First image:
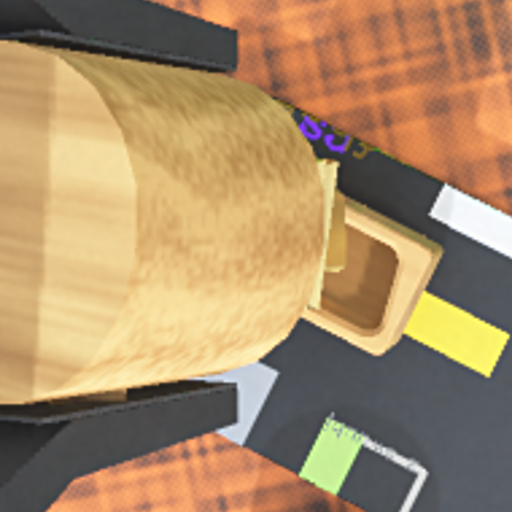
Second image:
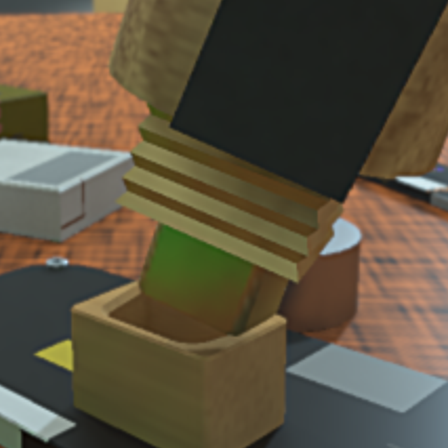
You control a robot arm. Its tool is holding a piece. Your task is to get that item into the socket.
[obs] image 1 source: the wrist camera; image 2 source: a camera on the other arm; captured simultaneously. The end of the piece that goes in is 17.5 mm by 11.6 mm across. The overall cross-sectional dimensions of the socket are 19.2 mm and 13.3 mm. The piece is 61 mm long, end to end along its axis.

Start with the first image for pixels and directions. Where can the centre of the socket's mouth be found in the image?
[337, 268]

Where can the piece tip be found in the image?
[300, 223]

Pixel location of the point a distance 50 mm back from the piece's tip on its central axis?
[63, 222]

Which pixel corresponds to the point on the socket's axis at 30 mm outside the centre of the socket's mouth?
[289, 281]

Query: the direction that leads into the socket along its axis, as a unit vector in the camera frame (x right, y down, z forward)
[0.08, -0.02, 1.00]

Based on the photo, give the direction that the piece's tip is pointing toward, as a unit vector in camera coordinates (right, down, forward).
[0.38, 0.00, 0.93]

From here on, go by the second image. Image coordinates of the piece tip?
[199, 300]

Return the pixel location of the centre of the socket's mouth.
[175, 312]

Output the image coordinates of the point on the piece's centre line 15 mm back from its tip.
[235, 195]

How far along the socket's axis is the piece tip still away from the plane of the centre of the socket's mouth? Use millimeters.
4.9 mm

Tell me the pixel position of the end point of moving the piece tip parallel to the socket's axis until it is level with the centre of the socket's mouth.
[198, 336]

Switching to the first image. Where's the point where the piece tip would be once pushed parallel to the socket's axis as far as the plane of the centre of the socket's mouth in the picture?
[308, 223]

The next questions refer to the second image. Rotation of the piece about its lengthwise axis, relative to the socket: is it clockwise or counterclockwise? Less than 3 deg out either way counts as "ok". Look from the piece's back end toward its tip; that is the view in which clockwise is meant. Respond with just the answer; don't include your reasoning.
Counterclockwise

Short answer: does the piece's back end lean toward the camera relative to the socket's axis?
Yes

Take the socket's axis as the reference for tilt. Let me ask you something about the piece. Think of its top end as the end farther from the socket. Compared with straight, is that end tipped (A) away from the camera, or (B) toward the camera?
B

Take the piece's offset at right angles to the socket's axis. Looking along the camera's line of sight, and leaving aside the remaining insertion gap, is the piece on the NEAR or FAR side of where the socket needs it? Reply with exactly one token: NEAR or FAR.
NEAR

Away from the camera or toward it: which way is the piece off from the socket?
toward

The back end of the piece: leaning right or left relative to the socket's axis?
Right

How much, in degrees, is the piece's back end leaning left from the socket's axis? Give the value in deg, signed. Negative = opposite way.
-16.8

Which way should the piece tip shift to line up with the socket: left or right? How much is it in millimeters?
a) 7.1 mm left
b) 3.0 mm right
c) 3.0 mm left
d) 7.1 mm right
c

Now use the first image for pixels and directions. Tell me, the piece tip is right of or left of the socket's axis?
Left
